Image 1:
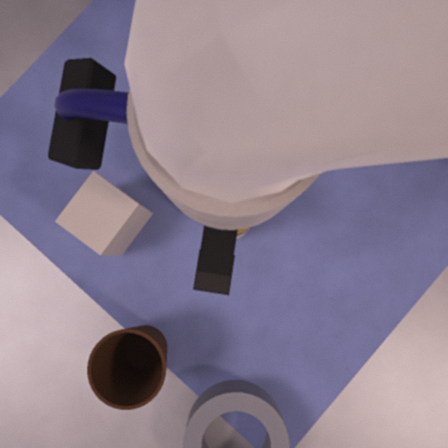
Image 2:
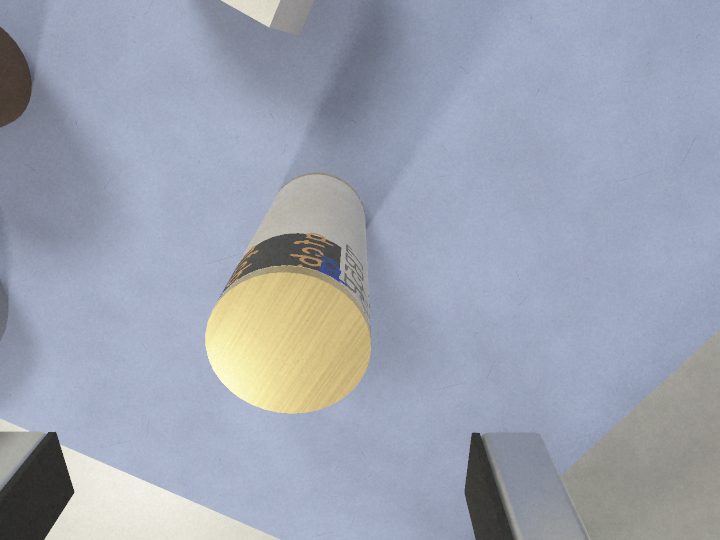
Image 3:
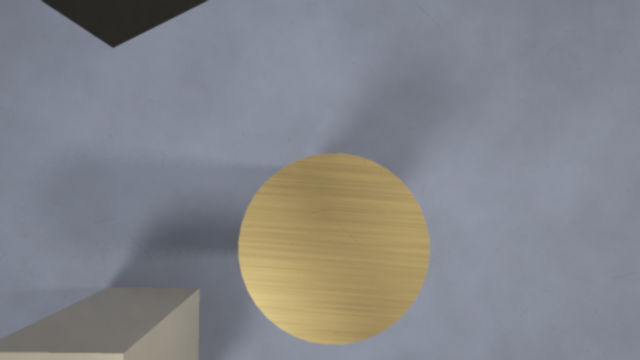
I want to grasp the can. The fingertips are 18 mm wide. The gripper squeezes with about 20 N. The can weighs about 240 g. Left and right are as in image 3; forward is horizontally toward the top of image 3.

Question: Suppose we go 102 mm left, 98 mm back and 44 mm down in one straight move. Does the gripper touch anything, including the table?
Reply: No.
